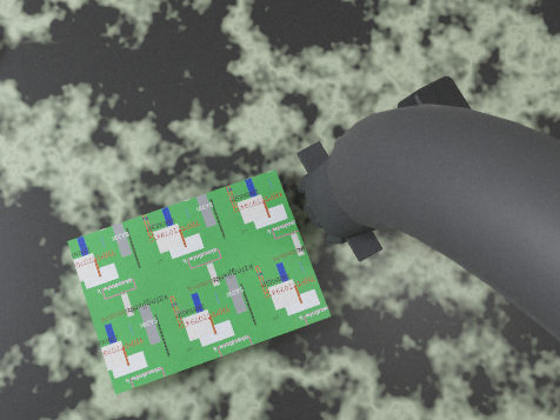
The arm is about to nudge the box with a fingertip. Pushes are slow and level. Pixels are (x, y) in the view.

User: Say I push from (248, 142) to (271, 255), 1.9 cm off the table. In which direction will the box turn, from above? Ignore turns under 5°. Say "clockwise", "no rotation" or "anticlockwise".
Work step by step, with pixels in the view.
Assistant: In the view, it goes mostly down.
The center of mass is at (197, 278).
The push's line passes right of the center of mass.
Pushing down, right of the center of mass, turns it clockwise.
Answer: clockwise
